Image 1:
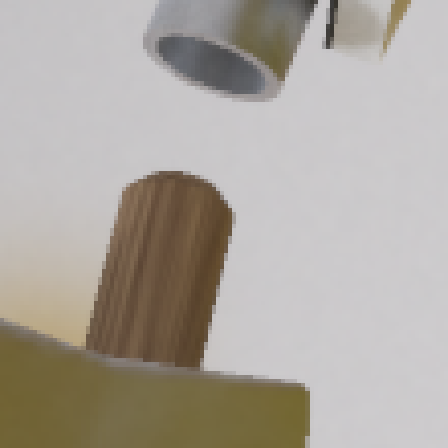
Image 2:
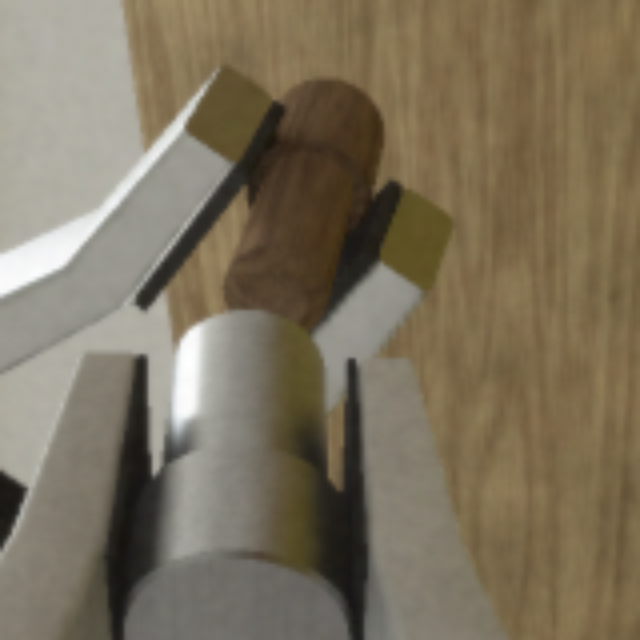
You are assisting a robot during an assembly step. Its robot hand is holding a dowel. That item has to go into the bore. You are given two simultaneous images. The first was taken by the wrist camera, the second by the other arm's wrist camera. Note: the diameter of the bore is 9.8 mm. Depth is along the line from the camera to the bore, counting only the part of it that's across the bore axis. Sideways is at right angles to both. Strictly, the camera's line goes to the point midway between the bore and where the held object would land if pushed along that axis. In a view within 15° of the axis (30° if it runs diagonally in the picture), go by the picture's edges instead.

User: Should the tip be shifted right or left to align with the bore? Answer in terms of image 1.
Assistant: left
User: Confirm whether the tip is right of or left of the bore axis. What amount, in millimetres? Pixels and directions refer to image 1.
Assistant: right, 1.7 mm
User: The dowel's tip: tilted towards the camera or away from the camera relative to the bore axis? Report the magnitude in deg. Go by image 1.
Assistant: away, 6 degrees
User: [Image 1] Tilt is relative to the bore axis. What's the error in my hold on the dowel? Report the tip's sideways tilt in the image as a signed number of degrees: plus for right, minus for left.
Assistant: -7°
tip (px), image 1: (183, 187)
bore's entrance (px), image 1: (210, 65)
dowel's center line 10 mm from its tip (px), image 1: (154, 304)
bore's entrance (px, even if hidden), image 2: (249, 373)
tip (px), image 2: (272, 301)
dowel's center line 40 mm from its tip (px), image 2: (325, 137)
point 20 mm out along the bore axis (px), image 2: (255, 248)
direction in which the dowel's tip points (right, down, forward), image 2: [-0.12, 0.26, -0.96]
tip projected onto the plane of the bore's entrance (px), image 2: (270, 370)
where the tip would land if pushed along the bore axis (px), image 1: (229, 73)
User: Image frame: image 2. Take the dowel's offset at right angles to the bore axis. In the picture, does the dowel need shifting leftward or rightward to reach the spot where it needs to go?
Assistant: It needs shifting leftward.
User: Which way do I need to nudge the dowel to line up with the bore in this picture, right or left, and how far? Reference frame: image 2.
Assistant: Left, 1.7 mm
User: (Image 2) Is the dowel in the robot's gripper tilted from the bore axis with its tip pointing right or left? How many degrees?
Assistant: left, 8 degrees
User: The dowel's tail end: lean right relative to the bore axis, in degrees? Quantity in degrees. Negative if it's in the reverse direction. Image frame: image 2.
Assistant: 8
